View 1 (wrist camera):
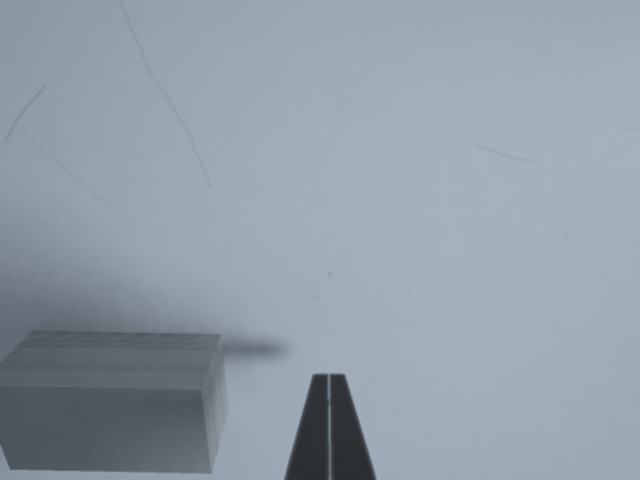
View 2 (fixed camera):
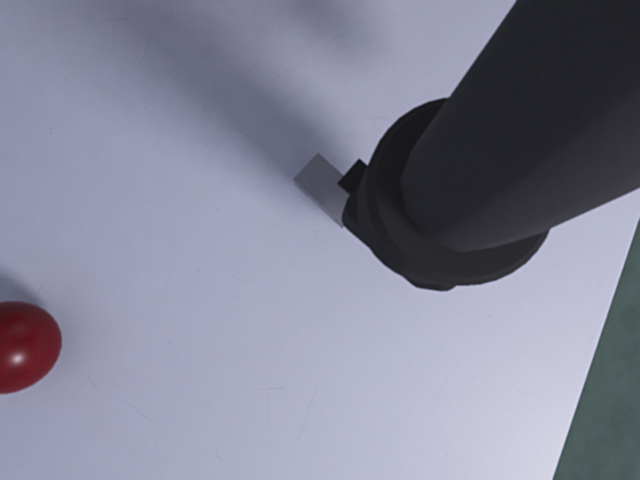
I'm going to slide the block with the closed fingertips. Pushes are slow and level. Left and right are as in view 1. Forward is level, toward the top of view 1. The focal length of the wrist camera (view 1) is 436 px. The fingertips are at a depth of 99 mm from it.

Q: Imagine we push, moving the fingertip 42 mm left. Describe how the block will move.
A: It slides, and turns counterclockwise by about 15° (seen from above).

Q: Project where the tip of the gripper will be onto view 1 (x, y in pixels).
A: [142, 378]

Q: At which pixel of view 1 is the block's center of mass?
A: [119, 399]
